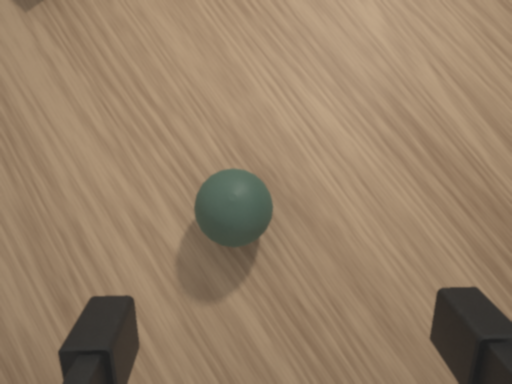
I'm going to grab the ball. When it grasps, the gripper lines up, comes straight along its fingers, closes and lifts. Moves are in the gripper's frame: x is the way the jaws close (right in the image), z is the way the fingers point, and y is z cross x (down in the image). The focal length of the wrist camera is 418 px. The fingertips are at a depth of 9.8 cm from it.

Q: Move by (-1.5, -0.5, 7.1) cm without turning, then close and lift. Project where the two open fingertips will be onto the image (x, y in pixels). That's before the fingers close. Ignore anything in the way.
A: (140, 198) and (318, 195)

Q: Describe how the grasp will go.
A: It's held firmly, and lifts cleanly.
